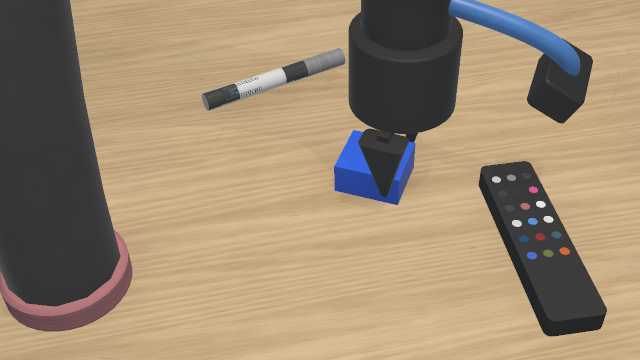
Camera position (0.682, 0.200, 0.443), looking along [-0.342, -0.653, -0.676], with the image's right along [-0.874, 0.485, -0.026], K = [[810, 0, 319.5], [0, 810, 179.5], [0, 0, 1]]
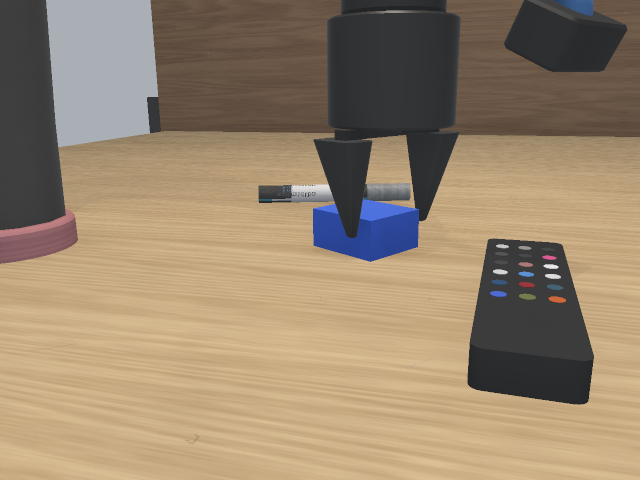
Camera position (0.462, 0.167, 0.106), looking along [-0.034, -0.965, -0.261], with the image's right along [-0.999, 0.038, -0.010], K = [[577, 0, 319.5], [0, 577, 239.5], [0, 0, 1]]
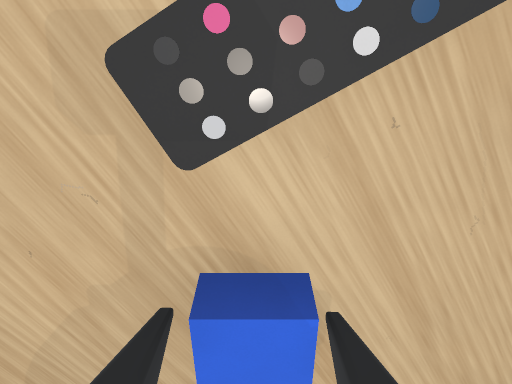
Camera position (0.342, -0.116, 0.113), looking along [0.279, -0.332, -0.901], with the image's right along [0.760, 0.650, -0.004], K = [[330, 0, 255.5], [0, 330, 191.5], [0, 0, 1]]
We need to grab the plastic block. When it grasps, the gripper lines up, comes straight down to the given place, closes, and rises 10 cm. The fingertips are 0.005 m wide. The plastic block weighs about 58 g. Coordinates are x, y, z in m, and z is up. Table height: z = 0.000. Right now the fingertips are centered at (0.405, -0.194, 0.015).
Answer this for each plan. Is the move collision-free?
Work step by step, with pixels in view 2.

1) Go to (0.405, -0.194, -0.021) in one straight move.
Path of the gripper's tip: (388, 228) to (387, 281)
Height above the table: 0.015 m to -0.021 m
After 0.016 m, a finger hits the table at (353, 260).
Answer: No
